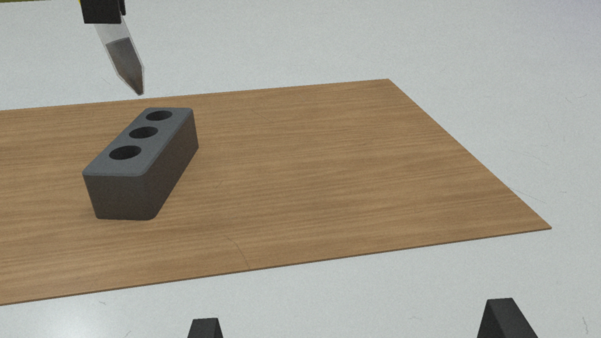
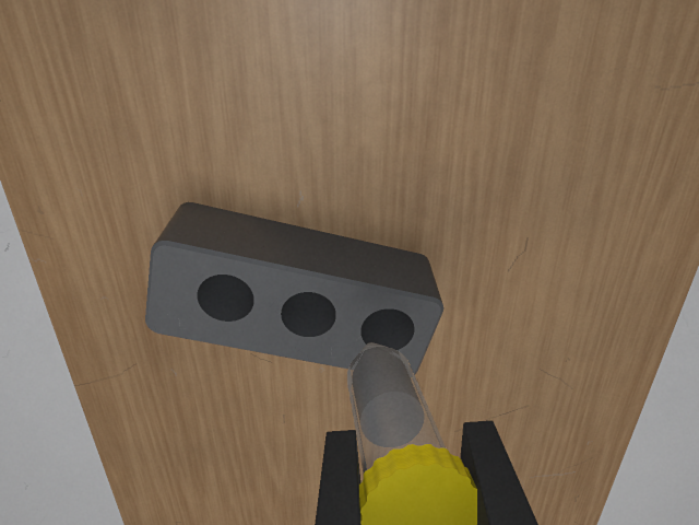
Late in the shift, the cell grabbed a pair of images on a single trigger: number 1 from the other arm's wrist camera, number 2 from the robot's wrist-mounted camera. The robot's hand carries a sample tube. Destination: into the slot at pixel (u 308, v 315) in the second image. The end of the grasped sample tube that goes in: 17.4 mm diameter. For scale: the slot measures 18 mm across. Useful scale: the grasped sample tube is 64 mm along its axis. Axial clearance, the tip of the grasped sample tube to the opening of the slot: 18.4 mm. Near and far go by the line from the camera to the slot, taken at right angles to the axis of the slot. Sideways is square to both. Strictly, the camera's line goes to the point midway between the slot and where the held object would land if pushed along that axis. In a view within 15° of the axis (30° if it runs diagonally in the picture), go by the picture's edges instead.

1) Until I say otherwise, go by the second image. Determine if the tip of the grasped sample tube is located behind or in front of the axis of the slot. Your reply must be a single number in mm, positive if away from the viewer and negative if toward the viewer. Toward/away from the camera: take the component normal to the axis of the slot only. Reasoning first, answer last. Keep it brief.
The second image: tip at (371, 349), slot at (308, 315)
The first image: tip at (141, 94), slot at (143, 132)
Let g be the gap along the axis, d the offset away from the second image's camera, and s the offset to the right in the second image
s ≈ 19.3 mm
In the second image it looks 8.6 mm out along the axis: 0.58 g + 0.81 d - 0.08 s = 8.6
In the first image it looks 24.5 mm out along the axis: 0.92 g - 0.09 d + 0.39 s = 24.5
Solving: g = 18.4 mm, d = -0.6 mm
Answer: -0.6
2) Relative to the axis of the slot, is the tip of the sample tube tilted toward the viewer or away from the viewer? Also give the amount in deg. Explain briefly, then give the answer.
Tip at (371, 349)
50 mm back along its center line: (405, 463)
If it were straight, that would be at (385, 503)
The difference has a component of 34.2 px toward the viewer
At about 3.2 px/mm, that's 34.2 / 3.2 = 10.7 mm
Its tail end leans asin(10.7 / 50) = 12° that way, so its tip points away from the viewer
Answer: 12° away
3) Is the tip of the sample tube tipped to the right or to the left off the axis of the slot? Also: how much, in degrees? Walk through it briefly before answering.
Tip at (371, 349)
50 mm back along its center line: (405, 463)
If it were straight, that would be at (385, 503)
The difference has a component of 17.9 px to the right
At about 4.86 px/mm, that's 17.9 / 4.86 = 3.7 mm
Its tail end leans asin(3.7 / 50) = 4° that way, so its tip points to the left
Answer: 4° left
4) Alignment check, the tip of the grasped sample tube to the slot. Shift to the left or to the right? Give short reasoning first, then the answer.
Tip at (371, 349), slot at (308, 315)
Gap along the axis ≈ 18.4 mm
Pushed straight in, it lands at (367, 312)
Its miss has a component of 59.3 px to the right
Scale that way ≈ 3.07 px/mm
Offset = 59.3 / 3.07 = 19.3 mm
Answer: left
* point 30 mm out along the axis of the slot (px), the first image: (133, 87)
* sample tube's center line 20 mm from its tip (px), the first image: (127, 64)
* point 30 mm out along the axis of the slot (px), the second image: (303, 379)
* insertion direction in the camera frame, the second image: [-0.02, -0.50, 0.87]
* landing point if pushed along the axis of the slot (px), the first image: (146, 120)
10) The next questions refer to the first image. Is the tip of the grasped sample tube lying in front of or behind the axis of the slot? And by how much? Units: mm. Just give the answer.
19.0 mm behind
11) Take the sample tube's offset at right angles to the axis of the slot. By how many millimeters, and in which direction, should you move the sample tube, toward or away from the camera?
19.0 mm toward the camera
